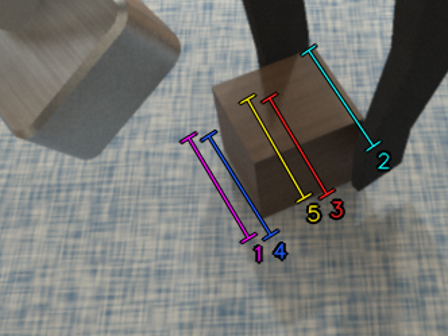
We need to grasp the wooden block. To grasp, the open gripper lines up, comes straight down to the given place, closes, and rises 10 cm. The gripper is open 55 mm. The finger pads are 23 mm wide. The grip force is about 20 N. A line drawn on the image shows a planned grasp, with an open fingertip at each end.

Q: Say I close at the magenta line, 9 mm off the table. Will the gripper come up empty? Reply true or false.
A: true
